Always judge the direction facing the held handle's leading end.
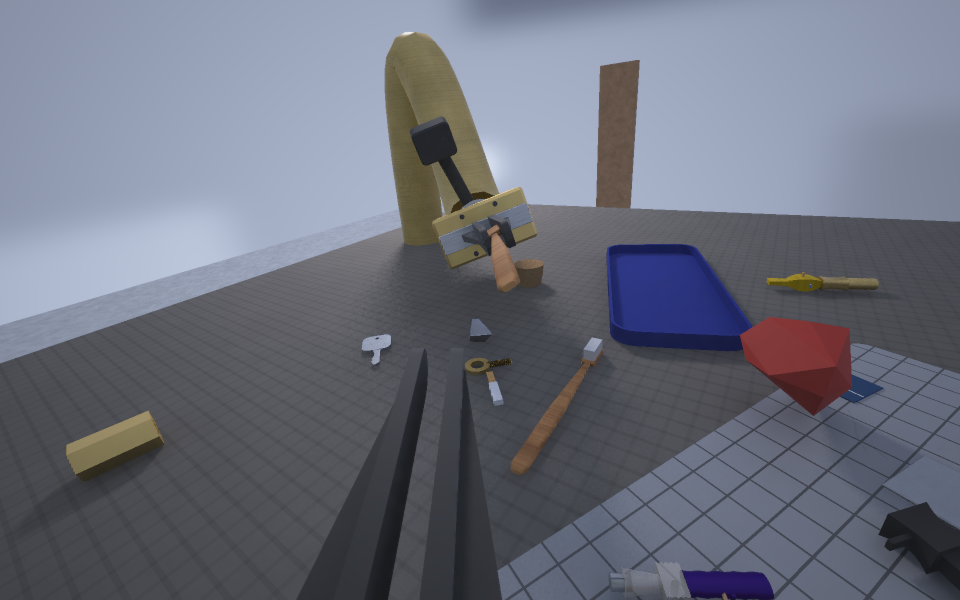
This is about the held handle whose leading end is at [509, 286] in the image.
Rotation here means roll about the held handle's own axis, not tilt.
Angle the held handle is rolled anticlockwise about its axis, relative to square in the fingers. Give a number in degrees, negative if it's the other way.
12
